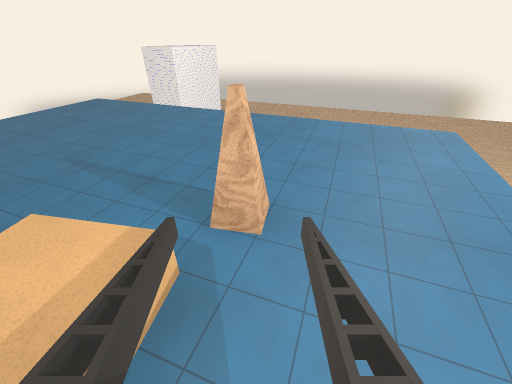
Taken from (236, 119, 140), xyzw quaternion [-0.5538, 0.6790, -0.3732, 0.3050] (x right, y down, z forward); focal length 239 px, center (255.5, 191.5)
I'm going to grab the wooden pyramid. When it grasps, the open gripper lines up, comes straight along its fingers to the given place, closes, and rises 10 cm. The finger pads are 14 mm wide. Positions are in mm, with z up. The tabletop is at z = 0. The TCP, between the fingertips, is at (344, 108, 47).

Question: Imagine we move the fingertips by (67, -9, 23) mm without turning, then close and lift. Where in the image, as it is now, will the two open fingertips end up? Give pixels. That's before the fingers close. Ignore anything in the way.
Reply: (189, 147) and (284, 147)

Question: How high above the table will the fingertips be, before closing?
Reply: 70 mm

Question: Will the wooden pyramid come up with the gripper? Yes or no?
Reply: Yes
